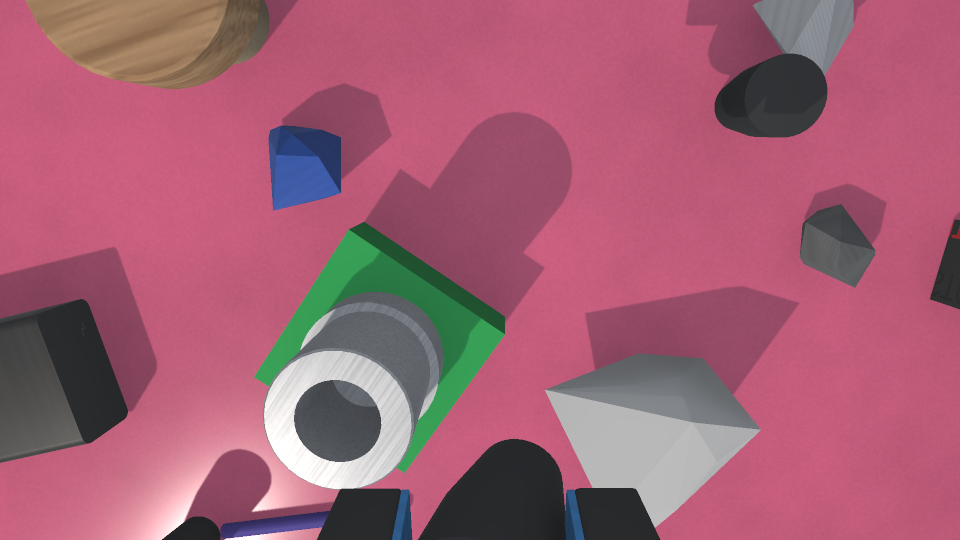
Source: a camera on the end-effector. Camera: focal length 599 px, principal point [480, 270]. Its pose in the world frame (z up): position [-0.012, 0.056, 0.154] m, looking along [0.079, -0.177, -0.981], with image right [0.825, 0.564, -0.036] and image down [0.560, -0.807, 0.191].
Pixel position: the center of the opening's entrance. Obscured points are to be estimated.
[337, 421]
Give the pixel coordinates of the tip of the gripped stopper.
[519, 479]
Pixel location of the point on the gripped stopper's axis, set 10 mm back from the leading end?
[504, 523]
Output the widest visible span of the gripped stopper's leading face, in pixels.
89 px
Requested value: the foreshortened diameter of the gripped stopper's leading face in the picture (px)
76 px
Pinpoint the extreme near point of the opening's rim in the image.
[348, 381]
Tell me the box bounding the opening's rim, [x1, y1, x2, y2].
[294, 380, 381, 462]
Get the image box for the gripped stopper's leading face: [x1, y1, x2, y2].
[477, 439, 562, 518]
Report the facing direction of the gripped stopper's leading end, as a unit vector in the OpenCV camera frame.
[0.24, -0.19, 0.95]
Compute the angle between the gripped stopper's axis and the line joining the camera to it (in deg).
32°
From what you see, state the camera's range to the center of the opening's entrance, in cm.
11.6 cm
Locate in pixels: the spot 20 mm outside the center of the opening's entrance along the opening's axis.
[301, 479]
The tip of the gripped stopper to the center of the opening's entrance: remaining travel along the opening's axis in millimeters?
26.9 mm
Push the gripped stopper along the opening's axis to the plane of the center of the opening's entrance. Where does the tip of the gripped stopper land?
[514, 399]
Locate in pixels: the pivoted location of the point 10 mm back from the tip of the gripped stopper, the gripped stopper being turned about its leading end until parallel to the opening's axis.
[521, 523]
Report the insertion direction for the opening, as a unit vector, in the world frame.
[0.00, 0.00, -1.00]
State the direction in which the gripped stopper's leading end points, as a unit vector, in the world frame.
[0.16, 0.12, -0.98]
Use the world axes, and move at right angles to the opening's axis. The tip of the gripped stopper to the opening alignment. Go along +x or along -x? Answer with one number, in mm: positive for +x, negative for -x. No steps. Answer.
-24.1
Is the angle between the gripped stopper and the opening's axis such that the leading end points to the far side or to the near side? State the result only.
Near side
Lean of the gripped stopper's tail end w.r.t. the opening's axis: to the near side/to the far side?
Far side
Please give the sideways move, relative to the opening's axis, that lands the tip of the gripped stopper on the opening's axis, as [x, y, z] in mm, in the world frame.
[-24.1, -22.3, 0.0]
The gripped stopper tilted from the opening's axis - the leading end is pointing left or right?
Right
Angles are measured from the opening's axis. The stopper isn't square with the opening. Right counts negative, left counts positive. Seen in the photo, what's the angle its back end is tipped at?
11°
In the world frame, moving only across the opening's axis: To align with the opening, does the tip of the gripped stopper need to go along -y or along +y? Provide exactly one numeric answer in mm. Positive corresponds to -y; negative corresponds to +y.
22.3
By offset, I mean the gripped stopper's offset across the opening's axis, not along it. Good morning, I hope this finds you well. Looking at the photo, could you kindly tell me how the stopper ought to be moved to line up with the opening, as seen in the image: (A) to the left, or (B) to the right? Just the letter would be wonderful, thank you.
A
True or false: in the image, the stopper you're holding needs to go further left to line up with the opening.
True
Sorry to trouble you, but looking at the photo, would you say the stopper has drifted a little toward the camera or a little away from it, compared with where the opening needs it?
toward
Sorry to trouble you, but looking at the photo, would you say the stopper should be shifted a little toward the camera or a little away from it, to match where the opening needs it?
away
